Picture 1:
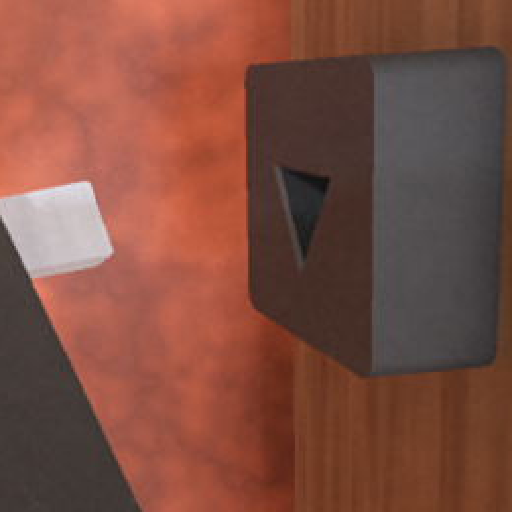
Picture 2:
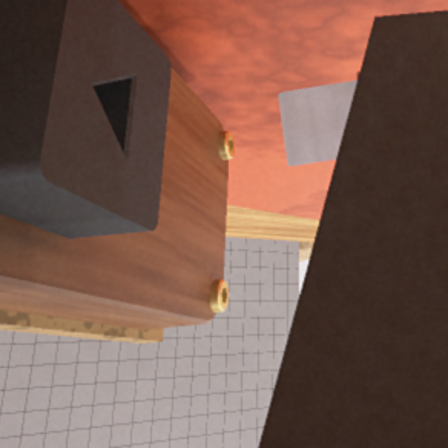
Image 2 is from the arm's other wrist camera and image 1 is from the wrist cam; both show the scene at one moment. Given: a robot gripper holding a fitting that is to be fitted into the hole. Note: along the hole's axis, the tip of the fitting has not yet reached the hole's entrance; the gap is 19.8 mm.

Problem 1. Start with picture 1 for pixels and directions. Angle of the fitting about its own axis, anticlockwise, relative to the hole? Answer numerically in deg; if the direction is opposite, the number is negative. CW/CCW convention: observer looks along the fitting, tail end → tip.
-40
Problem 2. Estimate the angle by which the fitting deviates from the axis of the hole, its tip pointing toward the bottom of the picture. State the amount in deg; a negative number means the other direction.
-6
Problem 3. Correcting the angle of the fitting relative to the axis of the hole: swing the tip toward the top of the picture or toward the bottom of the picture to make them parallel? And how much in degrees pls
down, 6 degrees
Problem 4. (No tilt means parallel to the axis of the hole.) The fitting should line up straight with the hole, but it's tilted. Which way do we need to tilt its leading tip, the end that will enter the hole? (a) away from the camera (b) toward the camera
a
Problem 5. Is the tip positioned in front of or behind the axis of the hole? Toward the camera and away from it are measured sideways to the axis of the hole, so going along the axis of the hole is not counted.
in front
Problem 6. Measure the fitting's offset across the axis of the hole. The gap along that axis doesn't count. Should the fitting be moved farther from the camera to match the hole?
Yes
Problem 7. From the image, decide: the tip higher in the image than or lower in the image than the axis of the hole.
lower
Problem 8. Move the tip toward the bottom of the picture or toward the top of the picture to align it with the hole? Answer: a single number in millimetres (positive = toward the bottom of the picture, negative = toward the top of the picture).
-1
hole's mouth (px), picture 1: [300, 204]
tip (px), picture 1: [100, 233]
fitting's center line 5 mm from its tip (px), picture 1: [44, 244]
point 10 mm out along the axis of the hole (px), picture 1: [193, 214]
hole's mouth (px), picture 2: [120, 106]
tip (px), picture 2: [289, 129]
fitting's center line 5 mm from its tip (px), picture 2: [331, 122]
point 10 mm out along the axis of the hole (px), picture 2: [205, 98]
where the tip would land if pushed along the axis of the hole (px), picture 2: [115, 145]
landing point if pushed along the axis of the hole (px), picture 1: [326, 212]
